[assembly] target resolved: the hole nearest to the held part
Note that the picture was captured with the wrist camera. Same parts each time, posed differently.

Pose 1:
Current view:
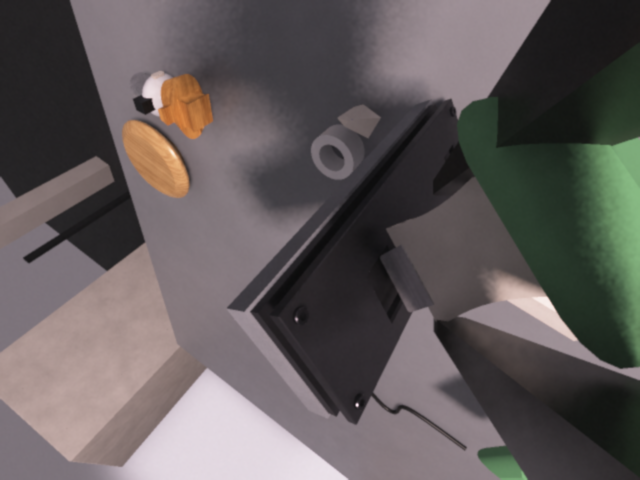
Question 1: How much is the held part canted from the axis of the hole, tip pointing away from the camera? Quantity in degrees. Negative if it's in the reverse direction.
15.6

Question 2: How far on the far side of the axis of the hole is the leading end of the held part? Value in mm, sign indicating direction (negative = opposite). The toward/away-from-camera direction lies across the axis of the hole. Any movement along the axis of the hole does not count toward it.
2.7

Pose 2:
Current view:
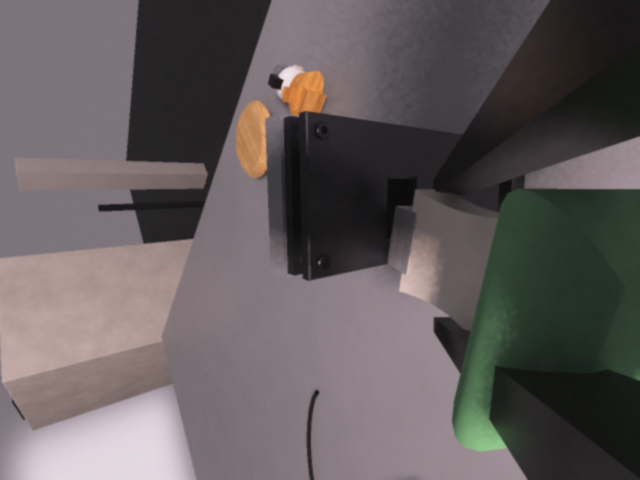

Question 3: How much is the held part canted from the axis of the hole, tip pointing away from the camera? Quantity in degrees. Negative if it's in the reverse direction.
11.8

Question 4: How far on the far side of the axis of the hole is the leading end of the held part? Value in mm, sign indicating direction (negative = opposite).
-0.2

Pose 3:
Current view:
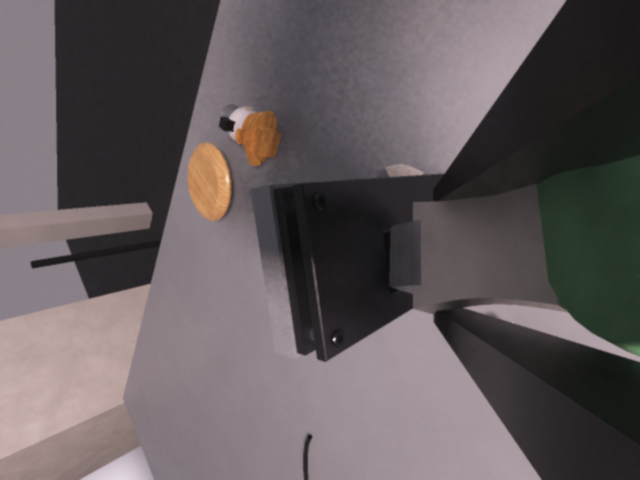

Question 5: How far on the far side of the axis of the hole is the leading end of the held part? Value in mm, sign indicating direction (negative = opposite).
-2.0

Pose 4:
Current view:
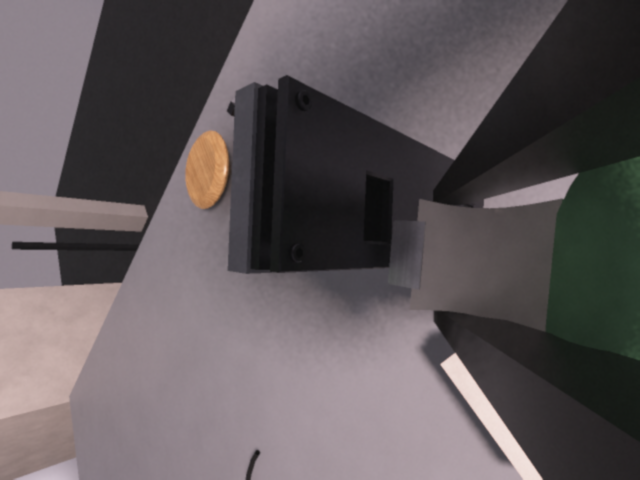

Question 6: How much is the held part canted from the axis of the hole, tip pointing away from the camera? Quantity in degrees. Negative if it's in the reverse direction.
-1.3

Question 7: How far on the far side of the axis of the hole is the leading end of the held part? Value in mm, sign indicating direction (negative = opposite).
8.8
